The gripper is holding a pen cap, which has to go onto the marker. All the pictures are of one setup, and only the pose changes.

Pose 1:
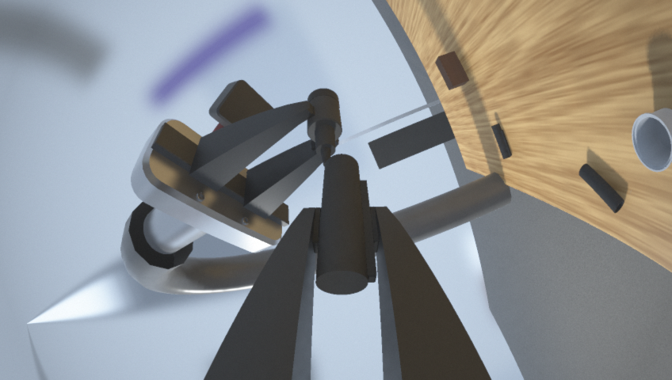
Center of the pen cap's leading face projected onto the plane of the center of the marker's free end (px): (340, 160)
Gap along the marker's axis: 3.9 mm

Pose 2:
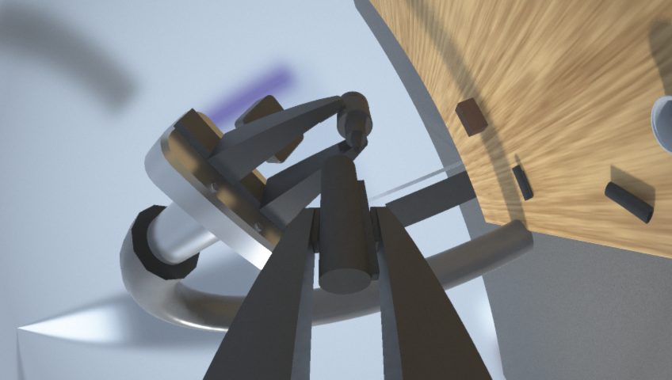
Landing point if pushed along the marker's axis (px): (338, 166)
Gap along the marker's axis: 2.0 mm
